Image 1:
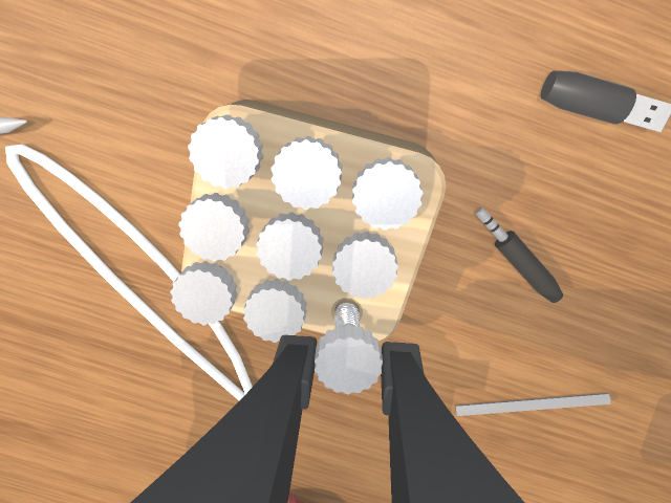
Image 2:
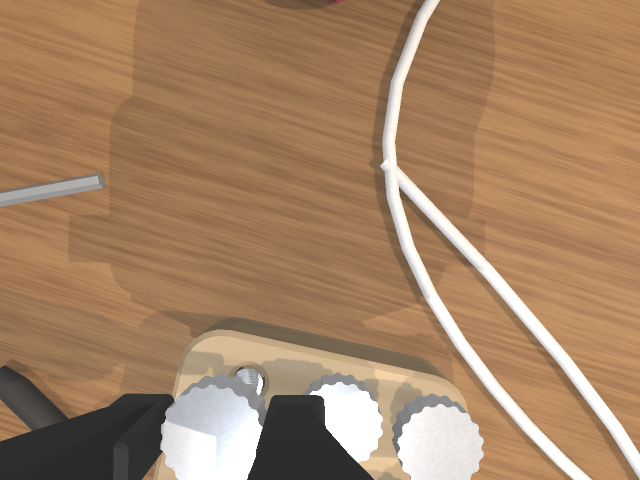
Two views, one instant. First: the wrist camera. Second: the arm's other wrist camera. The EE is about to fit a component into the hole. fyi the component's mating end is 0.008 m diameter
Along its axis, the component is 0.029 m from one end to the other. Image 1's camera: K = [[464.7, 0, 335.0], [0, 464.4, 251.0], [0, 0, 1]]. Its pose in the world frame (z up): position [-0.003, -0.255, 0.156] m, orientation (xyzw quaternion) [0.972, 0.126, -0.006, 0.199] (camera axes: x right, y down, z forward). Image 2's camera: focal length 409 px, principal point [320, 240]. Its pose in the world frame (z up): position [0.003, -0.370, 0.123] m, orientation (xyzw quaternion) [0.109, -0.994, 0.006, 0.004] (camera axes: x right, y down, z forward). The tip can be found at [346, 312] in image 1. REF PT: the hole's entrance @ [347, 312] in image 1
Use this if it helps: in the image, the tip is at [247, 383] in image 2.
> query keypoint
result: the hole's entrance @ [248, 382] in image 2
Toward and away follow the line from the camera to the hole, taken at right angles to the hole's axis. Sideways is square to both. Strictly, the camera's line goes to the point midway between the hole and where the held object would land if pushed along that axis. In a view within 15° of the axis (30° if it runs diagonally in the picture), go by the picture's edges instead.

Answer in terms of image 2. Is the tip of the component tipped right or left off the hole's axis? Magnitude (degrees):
right, 3°
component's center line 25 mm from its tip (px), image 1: [348, 357]
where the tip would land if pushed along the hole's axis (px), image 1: [347, 312]
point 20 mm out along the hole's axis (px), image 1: [344, 346]
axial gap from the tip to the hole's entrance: 0.0 cm
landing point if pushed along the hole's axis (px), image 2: [248, 382]
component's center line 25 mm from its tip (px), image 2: [218, 427]
